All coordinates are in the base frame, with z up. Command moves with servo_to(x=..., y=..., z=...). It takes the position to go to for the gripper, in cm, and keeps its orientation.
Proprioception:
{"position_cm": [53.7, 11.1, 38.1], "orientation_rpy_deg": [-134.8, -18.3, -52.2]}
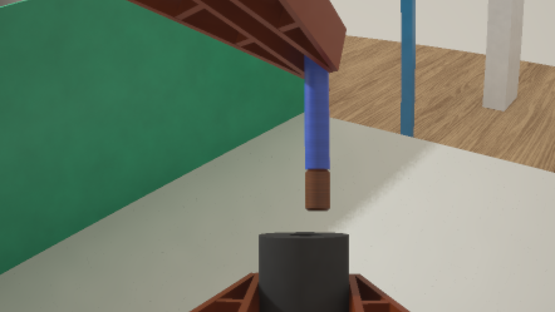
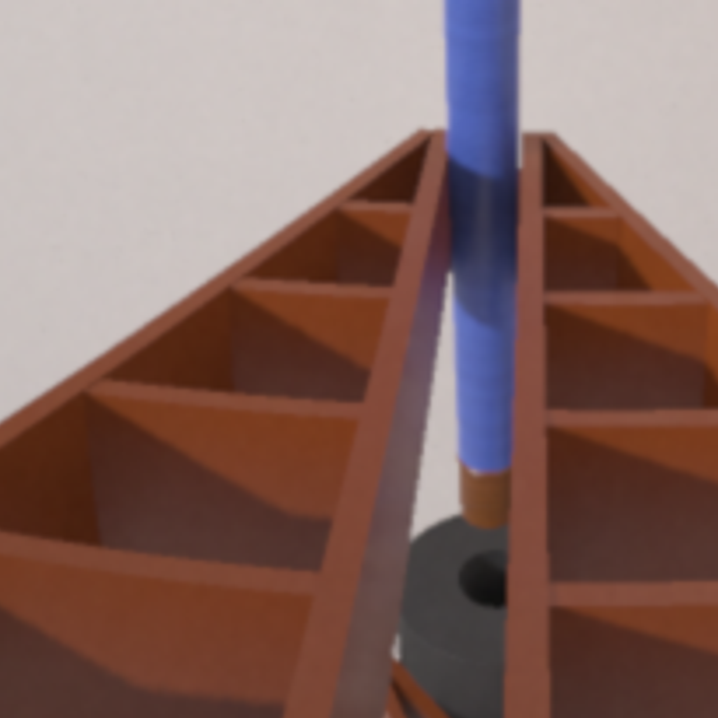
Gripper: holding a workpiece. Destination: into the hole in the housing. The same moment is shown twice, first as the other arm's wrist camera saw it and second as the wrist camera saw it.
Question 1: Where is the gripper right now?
[53.7, 11.1, 38.1]
